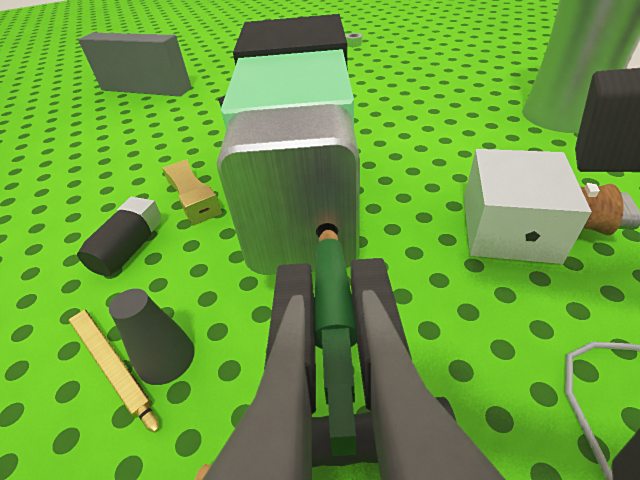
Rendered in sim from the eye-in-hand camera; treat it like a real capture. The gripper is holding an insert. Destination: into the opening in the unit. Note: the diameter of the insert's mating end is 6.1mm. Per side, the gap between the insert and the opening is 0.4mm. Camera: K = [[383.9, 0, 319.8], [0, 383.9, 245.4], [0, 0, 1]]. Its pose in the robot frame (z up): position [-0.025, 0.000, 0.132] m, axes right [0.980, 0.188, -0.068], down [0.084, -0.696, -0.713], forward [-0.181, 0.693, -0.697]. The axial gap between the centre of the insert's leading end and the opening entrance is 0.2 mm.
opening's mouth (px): x=327, y=231
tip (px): x=328, y=234
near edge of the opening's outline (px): x=326, y=223
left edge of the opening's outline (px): x=316, y=232
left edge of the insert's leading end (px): x=322, y=234
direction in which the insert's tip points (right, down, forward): [-0.03, -0.70, 0.72]
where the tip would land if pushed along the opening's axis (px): x=328, y=234
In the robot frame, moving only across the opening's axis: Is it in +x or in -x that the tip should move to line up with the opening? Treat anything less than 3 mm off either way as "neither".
neither
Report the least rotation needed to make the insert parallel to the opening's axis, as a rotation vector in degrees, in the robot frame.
[0, 0, 0]
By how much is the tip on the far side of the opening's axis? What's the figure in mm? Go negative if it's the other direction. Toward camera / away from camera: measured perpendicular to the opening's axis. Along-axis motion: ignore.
1.2
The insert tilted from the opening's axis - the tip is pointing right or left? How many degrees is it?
0 degrees
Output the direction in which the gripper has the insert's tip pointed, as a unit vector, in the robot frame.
[-0.22, 0.98, 0.00]
